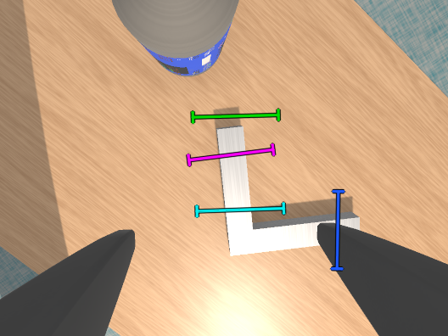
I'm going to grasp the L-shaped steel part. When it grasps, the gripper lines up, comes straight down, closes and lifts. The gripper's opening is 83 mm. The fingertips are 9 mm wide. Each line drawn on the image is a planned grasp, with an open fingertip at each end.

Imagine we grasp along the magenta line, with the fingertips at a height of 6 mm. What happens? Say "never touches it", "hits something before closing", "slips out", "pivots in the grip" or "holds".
pivots in the grip
